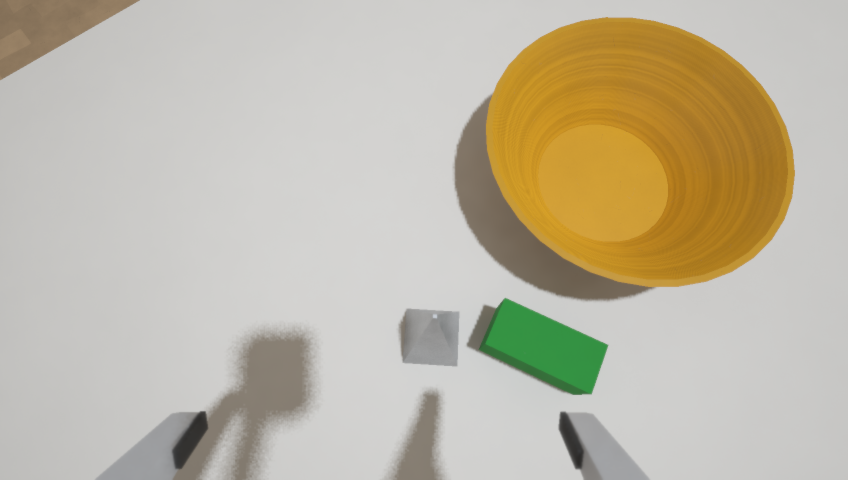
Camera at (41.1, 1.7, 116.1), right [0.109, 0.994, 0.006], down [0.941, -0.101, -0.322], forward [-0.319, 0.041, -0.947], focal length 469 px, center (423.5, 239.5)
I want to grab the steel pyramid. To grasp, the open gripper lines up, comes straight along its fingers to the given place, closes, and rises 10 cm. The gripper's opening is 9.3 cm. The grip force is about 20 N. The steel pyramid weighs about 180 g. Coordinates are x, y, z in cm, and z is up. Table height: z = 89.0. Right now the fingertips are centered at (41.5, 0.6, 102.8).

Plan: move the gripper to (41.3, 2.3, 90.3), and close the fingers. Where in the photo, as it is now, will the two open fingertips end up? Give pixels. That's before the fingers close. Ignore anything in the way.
(344, 402) and (523, 403)

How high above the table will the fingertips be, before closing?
1.3 cm

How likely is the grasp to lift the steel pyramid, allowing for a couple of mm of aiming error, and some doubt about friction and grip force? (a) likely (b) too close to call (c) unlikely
c

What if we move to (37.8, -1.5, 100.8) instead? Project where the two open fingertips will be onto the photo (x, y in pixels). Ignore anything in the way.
(172, 305) and (456, 305)

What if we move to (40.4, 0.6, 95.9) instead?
(280, 384) and (507, 384)
